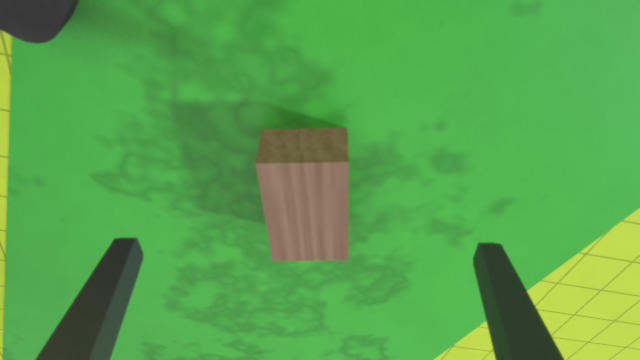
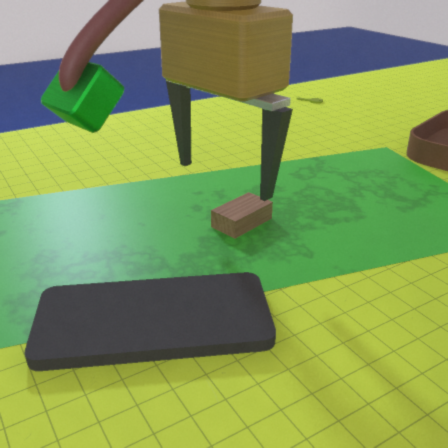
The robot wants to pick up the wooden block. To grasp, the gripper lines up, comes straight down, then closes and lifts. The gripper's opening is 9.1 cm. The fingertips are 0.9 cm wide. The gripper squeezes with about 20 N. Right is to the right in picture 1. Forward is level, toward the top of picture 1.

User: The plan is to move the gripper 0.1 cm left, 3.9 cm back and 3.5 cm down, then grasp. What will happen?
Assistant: It's held firmly, and lifts cleanly.

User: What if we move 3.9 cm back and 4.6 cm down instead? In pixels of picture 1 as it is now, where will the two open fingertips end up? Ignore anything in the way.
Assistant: (198, 216) and (429, 219)

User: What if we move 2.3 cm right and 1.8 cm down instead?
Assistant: (233, 198) and (539, 202)

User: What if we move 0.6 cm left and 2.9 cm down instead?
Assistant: (148, 172) and (437, 175)

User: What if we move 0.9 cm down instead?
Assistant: (149, 221) and (469, 225)

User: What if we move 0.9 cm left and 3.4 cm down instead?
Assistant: (141, 162) and (424, 165)

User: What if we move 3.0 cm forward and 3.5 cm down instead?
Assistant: (148, 79) and (473, 82)
